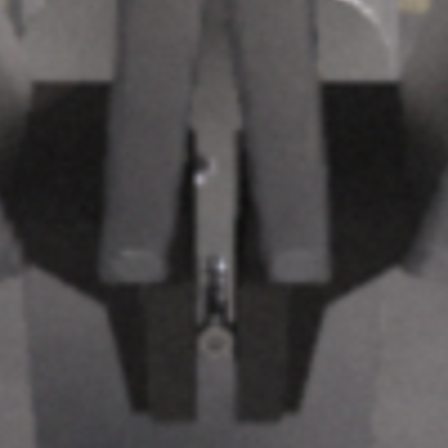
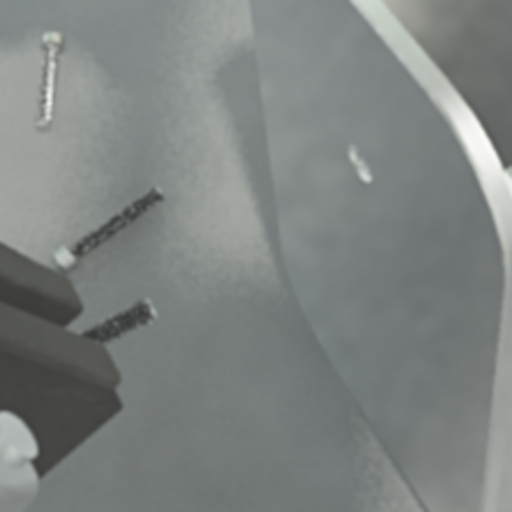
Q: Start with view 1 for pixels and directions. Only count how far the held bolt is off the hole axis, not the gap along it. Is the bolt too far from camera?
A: Yes

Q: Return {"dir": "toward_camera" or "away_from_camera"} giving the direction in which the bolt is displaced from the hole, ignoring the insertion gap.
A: {"dir": "away_from_camera"}

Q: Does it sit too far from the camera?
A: Yes.

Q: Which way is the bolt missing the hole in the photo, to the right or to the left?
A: It's missing it to the right.

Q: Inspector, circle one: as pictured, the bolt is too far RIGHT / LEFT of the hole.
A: Right
